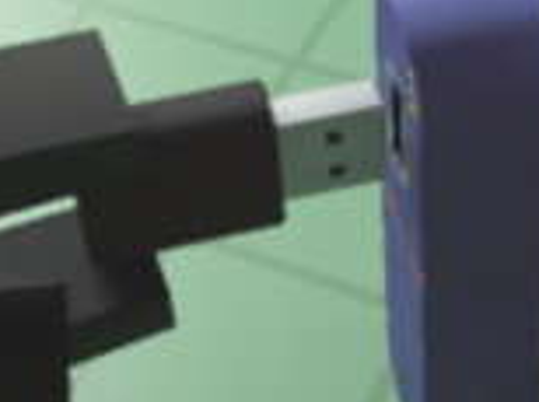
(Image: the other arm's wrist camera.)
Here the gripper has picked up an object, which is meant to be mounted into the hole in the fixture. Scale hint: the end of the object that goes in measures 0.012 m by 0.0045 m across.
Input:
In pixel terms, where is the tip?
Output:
(380, 129)
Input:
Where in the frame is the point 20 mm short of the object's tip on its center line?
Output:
(202, 167)
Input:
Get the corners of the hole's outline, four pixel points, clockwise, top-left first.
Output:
(389, 68), (402, 100), (404, 181), (392, 149)
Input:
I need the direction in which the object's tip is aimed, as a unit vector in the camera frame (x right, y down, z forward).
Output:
[0.97, -0.21, 0.13]
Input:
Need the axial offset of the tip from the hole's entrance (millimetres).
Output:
2.0
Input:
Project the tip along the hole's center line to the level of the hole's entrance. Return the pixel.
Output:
(397, 126)
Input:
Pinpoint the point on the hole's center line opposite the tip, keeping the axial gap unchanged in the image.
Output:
(380, 129)
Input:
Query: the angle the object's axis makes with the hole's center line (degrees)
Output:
0.0
